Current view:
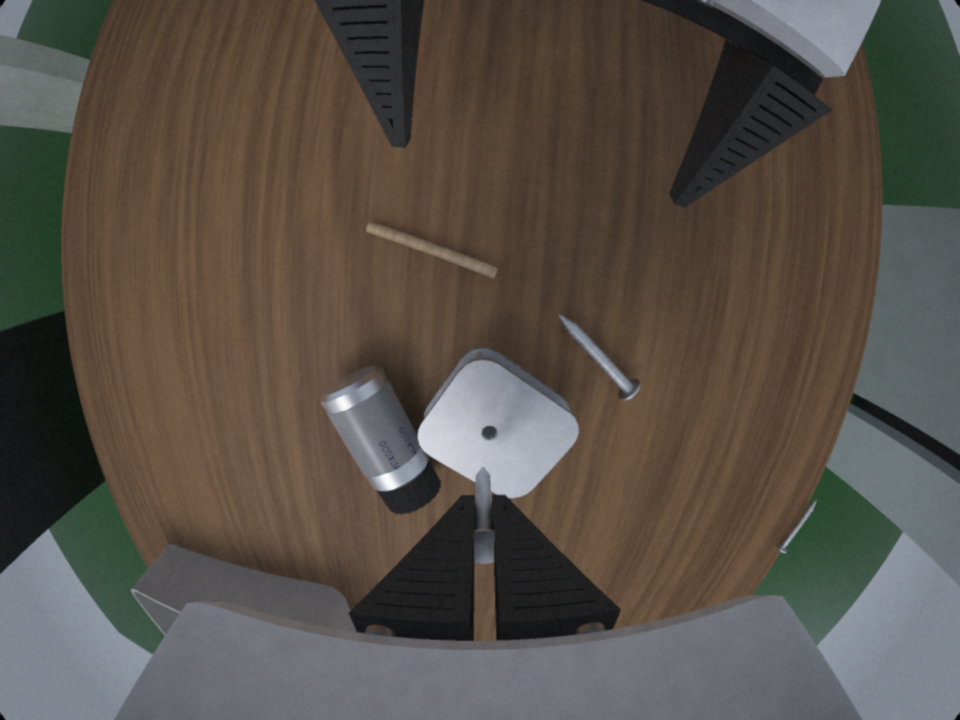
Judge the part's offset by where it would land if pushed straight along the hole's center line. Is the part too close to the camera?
No.
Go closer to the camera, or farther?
Closer.
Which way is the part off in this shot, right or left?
It's off to the left.
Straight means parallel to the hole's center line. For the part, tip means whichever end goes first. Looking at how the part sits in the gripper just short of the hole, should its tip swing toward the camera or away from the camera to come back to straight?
Its tip should swing 6° toward the camera.
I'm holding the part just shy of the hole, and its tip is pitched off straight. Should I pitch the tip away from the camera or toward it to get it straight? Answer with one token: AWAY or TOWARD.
TOWARD
